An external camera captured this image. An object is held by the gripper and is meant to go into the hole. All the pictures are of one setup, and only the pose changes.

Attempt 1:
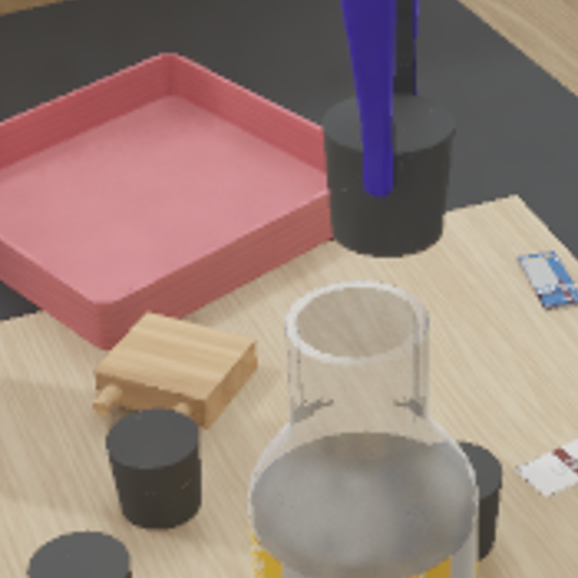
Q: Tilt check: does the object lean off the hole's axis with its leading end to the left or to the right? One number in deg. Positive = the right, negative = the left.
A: -1
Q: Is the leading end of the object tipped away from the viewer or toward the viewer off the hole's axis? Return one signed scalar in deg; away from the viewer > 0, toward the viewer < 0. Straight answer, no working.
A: -2
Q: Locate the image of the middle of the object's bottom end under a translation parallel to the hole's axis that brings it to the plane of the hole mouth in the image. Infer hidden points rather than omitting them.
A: (388, 293)

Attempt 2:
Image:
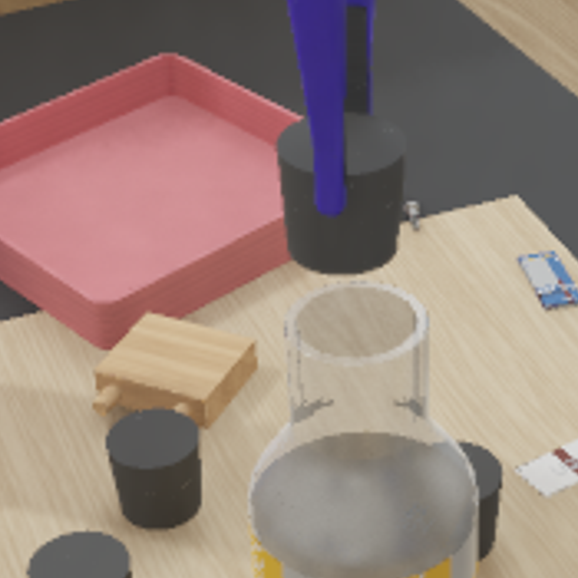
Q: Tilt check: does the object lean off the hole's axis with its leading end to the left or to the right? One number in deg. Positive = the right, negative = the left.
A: -1
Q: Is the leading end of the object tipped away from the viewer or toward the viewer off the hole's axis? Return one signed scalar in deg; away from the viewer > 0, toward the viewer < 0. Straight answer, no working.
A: -1
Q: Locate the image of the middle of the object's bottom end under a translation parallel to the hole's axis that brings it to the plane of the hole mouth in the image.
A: (344, 290)

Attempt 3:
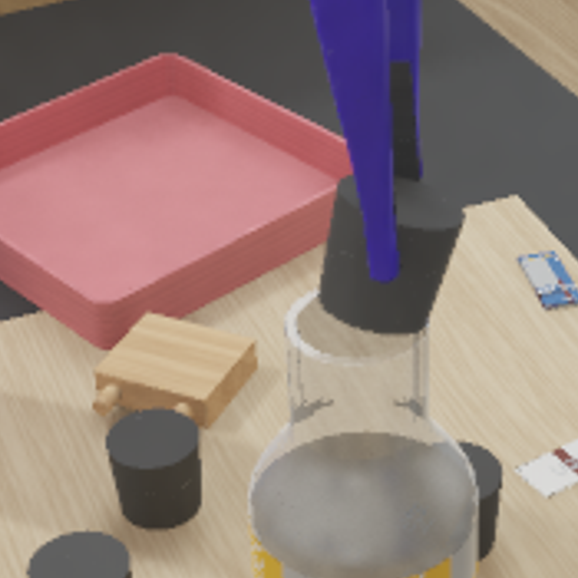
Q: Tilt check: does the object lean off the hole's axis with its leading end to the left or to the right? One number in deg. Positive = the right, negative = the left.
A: -15
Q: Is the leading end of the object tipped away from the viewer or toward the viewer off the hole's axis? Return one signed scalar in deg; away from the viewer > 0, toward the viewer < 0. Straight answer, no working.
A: -10
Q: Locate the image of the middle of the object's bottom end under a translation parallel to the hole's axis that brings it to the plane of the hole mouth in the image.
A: (373, 328)

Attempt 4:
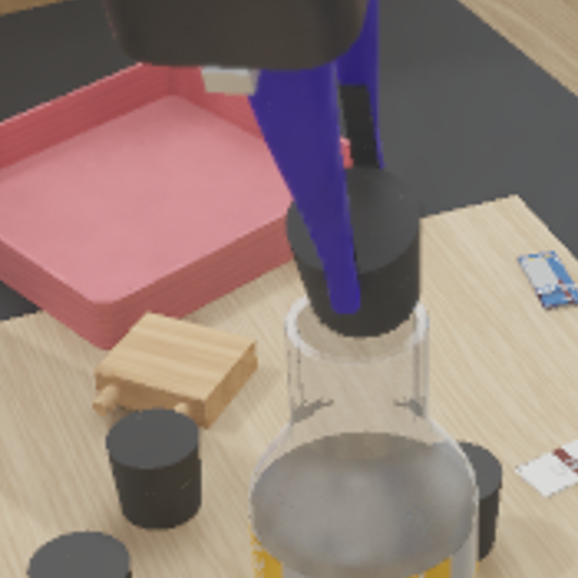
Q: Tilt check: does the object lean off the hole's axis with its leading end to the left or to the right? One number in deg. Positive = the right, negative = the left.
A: 5
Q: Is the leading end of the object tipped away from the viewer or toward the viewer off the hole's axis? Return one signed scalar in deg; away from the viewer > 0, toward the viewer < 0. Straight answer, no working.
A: 20
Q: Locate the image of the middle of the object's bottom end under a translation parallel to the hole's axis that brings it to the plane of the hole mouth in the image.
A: (365, 321)

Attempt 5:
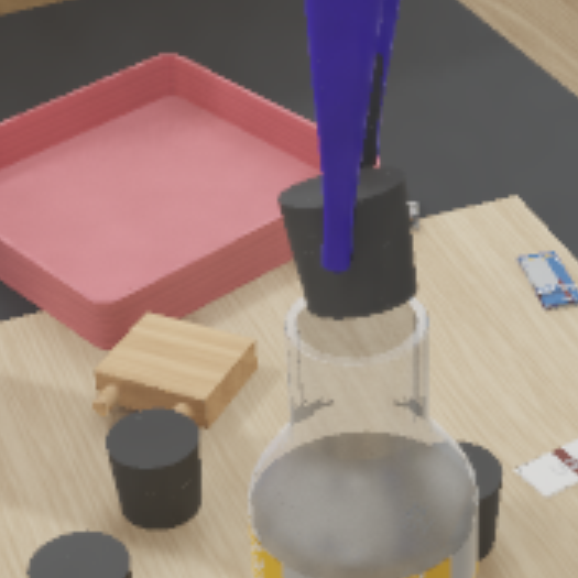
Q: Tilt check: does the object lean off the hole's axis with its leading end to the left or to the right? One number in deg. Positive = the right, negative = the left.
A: 9
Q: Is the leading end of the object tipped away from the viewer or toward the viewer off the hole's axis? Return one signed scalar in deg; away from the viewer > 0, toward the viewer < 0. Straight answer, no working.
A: -16
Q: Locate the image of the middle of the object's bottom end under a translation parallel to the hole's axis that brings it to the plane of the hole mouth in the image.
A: (363, 317)

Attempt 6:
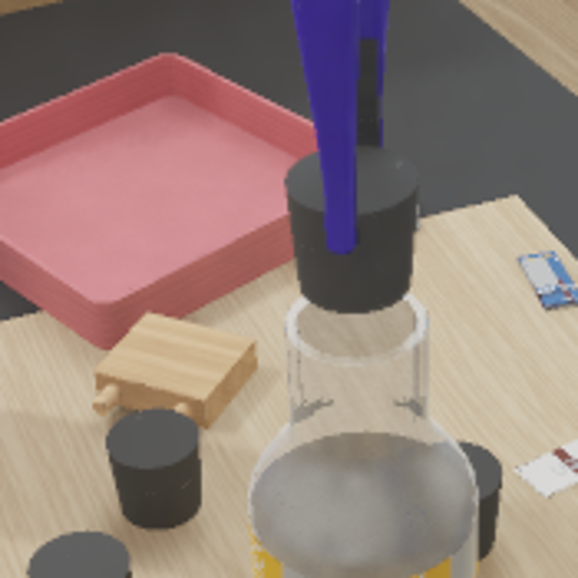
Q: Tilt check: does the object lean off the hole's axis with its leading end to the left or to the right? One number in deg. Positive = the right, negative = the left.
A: 0
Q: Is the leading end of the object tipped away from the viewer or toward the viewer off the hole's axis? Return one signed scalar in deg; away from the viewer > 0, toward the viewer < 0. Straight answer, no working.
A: 0
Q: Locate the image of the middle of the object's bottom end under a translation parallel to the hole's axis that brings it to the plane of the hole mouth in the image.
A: (356, 321)

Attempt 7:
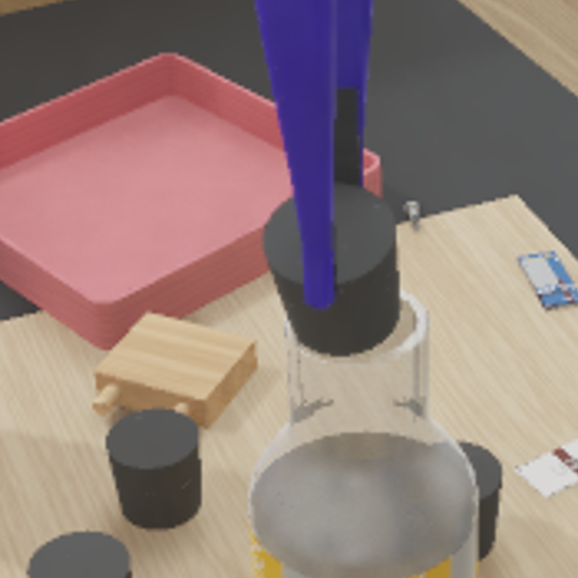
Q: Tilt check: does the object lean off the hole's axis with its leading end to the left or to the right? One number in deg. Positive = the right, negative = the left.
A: 6
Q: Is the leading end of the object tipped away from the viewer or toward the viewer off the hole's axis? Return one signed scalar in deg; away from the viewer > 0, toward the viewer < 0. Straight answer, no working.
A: 15
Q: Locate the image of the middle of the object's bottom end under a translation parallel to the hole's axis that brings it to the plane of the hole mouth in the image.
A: (345, 328)
